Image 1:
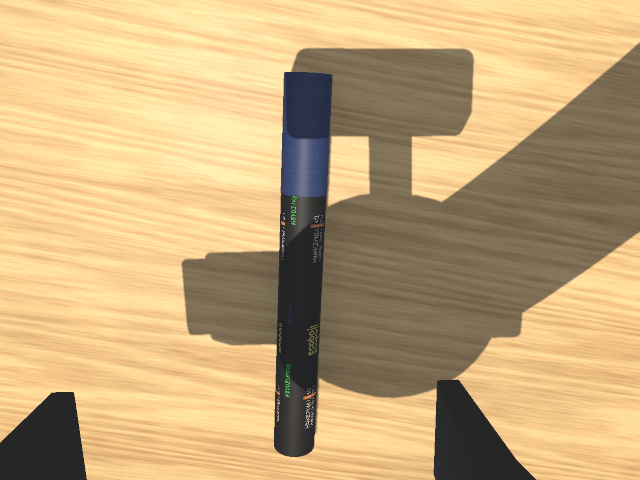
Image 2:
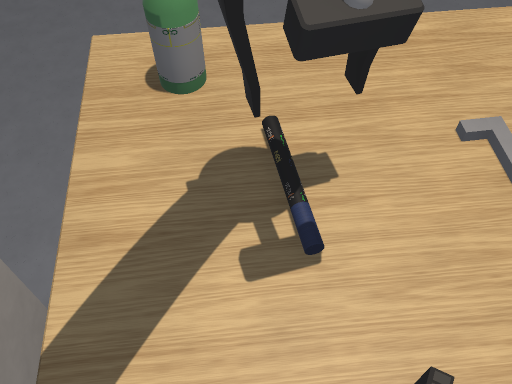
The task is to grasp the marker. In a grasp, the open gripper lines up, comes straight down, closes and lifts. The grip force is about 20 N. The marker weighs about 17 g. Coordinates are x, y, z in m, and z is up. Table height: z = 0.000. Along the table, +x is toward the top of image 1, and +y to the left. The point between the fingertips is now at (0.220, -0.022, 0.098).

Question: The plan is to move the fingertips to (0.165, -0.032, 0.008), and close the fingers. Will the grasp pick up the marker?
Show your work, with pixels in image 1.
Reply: Open fingertips: (216, 425) and (398, 419)
Their height above the table: 0.008 m
Way in: clear.
The fingers overlap it by 0.008 m from their tips.
Width at the pads: 0.015 m
Once gripped, the pads press on it about 5° from head-on.
Weight: about 17 g
Center of mass: (300, 274), 0.062 m horizontally from the middle of where it's gripped
The pads can hold that.
Answer: Yes.

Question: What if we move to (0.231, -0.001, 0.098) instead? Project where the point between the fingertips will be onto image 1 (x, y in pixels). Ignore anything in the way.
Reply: (149, 391)

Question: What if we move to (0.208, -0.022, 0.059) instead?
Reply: (272, 389)

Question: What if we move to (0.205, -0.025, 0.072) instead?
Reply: (280, 429)

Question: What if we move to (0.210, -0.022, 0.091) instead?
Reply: (263, 459)

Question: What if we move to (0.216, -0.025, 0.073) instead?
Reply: (282, 389)

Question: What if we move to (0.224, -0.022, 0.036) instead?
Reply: (275, 305)

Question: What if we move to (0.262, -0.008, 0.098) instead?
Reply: (177, 231)

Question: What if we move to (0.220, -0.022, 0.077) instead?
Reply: (266, 382)
